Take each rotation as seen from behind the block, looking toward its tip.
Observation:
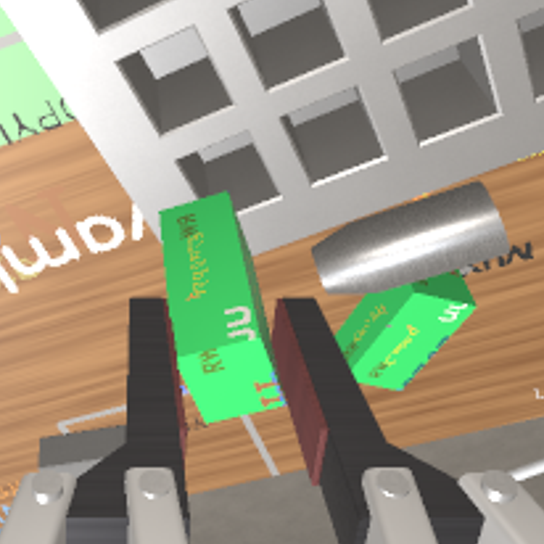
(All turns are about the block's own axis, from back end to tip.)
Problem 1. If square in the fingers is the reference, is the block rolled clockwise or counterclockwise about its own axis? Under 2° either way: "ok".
counterclockwise
